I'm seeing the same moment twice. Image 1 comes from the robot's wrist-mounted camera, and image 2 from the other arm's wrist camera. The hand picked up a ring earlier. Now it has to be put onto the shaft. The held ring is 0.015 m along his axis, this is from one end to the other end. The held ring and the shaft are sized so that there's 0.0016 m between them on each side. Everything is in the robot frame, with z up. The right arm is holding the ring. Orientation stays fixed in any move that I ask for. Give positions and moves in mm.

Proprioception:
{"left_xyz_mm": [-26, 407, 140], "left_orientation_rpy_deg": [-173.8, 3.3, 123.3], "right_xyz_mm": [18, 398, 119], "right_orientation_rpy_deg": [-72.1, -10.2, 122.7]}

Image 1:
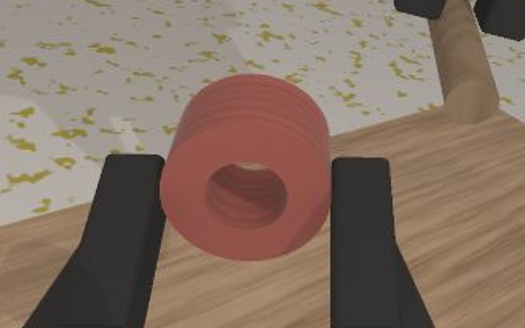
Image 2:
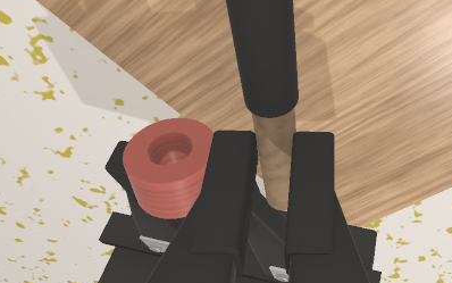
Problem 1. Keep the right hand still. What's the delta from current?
[0, 0, 0]
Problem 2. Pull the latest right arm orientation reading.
[-72.1, -10.2, 122.7]
